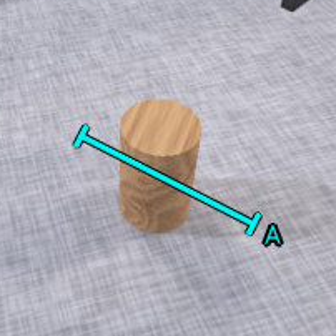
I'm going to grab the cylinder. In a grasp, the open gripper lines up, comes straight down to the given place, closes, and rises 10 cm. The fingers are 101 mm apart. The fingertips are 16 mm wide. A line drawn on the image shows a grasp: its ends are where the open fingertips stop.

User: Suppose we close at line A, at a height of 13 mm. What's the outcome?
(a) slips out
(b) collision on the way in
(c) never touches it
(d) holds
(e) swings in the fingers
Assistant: d
